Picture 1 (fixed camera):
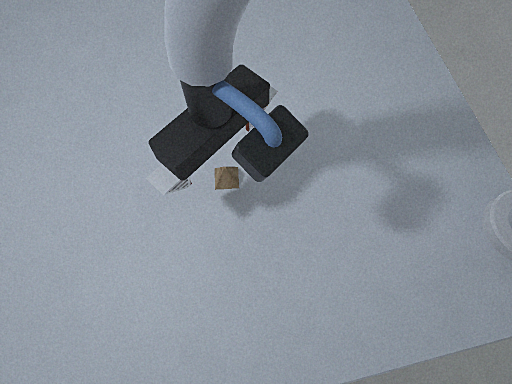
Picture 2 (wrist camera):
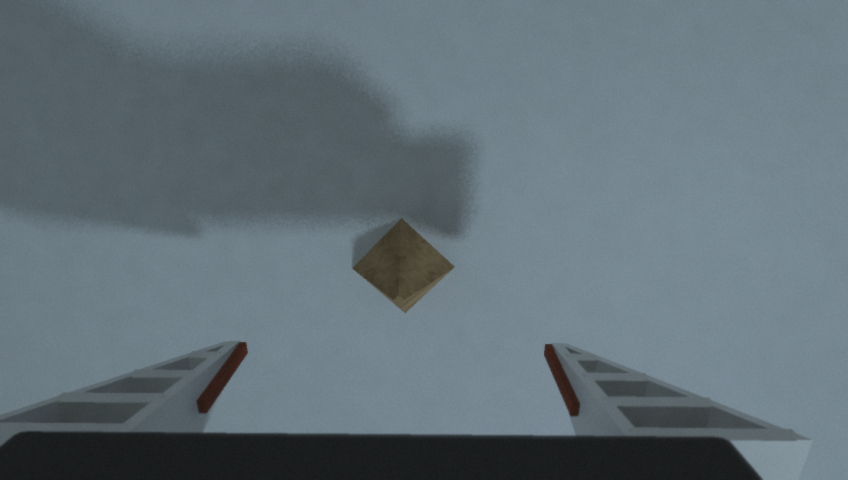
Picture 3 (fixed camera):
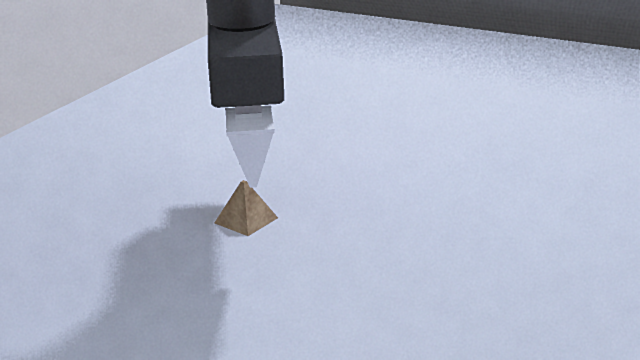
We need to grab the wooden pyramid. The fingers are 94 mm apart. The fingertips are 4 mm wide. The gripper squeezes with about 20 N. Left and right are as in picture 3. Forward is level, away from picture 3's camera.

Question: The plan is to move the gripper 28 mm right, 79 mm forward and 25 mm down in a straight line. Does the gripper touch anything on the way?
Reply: No.
